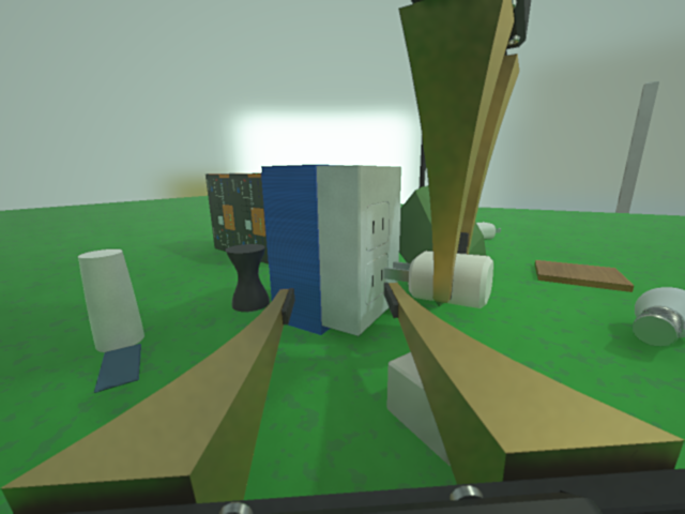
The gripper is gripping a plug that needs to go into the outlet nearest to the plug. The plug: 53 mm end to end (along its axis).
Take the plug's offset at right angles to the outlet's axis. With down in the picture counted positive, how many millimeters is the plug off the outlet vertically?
-6 mm
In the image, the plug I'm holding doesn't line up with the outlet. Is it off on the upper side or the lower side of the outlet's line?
upper
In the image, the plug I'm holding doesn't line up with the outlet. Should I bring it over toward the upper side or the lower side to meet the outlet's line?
lower
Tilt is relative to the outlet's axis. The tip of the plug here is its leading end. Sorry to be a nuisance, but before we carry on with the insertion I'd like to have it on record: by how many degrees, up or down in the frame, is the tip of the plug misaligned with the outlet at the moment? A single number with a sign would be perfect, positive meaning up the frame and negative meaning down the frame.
-2°
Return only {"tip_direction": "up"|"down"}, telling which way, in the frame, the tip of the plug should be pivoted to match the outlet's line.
{"tip_direction": "up"}
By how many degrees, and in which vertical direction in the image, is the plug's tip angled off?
2° down
